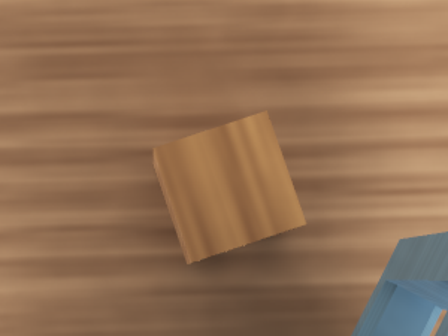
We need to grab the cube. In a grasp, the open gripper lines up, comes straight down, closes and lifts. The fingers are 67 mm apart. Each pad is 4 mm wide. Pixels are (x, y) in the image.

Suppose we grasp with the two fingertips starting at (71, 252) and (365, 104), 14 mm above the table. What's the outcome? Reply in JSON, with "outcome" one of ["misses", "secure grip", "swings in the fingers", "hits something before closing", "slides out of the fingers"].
{"outcome": "secure grip"}
